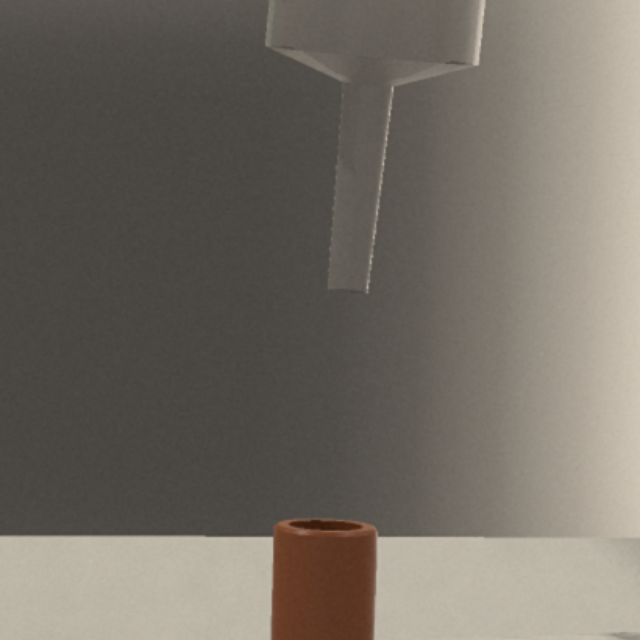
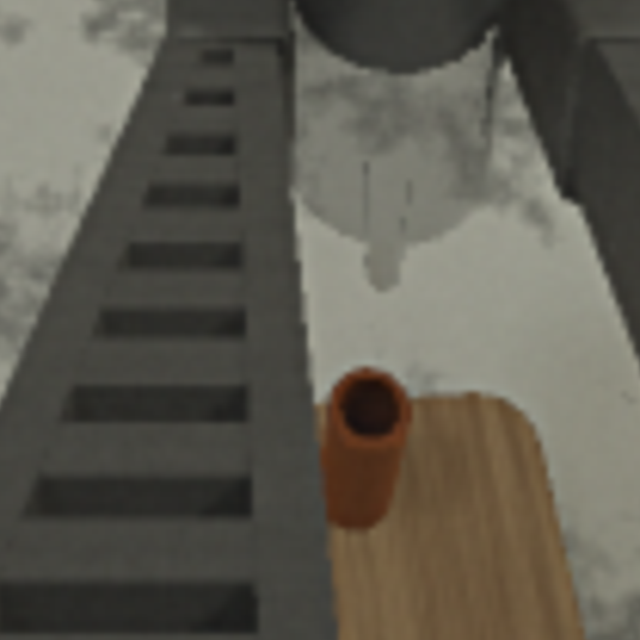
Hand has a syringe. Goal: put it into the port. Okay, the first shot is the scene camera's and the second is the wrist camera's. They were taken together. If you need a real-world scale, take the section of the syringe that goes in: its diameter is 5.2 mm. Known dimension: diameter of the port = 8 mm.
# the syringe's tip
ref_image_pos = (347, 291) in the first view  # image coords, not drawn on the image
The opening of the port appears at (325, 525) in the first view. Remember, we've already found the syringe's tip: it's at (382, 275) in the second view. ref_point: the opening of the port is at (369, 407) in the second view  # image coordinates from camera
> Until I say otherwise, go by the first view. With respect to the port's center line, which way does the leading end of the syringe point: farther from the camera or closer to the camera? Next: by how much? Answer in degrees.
farther, 2°
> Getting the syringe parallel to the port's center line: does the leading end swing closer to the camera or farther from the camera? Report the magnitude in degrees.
closer, 2°
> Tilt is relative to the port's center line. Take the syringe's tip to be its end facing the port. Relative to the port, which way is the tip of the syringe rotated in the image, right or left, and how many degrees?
Left, 4 degrees
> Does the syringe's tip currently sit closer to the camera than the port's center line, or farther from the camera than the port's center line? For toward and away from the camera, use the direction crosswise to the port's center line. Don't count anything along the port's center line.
closer
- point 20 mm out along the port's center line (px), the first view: (331, 338)
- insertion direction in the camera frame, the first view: [-0.02, 1.00, 0.07]
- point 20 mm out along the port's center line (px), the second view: (383, 336)
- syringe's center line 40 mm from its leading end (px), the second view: (391, 67)
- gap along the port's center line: 25.4 mm
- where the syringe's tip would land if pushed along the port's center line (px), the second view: (365, 369)
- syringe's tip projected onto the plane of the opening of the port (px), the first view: (339, 532)
